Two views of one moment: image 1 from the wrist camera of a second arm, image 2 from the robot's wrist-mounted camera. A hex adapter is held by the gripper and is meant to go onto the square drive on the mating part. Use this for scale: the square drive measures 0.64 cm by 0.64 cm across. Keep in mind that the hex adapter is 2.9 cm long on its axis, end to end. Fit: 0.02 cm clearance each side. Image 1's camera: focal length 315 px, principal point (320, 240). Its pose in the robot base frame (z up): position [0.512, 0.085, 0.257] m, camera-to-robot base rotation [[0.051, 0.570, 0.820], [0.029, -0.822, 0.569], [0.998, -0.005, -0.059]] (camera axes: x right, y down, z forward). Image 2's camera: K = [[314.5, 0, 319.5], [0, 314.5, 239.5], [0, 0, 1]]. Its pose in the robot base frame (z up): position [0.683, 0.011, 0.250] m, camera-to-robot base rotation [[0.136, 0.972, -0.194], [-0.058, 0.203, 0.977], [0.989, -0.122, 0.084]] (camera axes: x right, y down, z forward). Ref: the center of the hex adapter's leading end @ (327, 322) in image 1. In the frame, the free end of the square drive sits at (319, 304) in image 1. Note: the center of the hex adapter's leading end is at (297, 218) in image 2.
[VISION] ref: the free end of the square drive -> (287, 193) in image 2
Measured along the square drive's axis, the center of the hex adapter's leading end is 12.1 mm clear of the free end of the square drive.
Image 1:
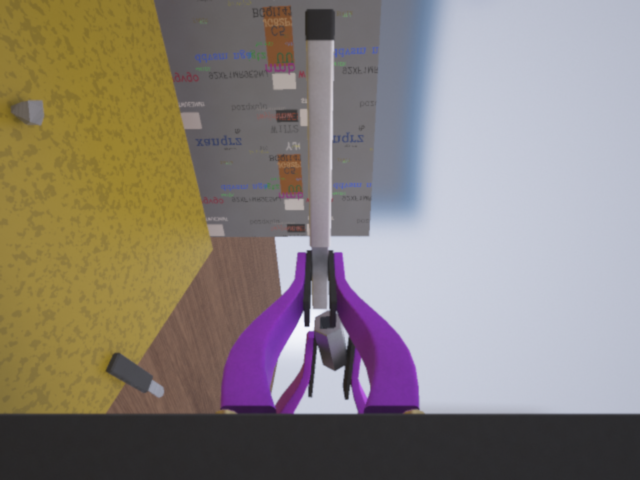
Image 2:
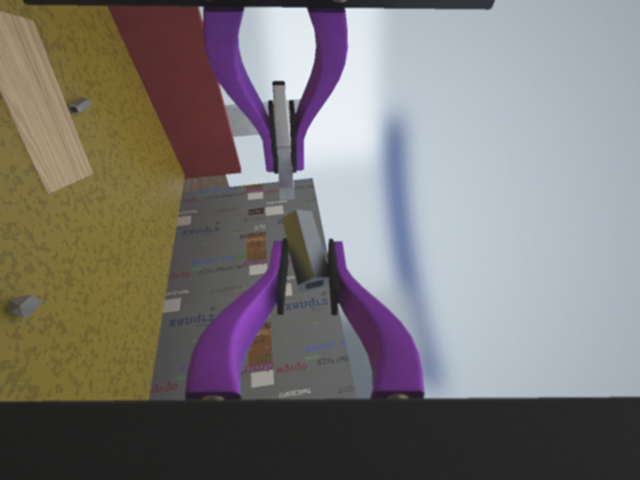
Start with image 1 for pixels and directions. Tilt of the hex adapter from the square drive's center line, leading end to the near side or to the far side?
near side
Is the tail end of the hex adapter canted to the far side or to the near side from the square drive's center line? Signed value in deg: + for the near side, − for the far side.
-12
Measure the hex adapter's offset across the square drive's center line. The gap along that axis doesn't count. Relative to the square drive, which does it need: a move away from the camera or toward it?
toward
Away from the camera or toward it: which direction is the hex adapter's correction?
Toward the camera.
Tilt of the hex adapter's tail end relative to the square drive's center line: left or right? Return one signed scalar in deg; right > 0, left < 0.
8
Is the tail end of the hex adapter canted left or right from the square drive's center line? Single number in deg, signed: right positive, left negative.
8
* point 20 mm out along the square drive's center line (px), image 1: (319, 340)
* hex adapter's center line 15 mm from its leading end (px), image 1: (331, 341)
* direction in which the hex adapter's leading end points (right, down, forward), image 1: [-0.15, -0.78, -0.61]
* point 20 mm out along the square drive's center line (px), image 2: (289, 228)
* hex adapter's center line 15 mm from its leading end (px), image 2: (305, 250)
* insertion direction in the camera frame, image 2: [-0.12, -0.76, 0.64]
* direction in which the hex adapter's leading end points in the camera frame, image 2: [-0.25, -0.86, 0.45]
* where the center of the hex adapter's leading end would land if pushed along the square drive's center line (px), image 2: (295, 198)
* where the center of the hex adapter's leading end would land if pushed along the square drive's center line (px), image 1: (327, 300)
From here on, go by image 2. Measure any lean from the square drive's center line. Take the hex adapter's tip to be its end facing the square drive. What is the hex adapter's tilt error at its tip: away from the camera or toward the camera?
The tip is off by 12° toward the camera.
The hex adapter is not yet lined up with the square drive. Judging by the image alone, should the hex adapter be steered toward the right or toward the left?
Toward the left
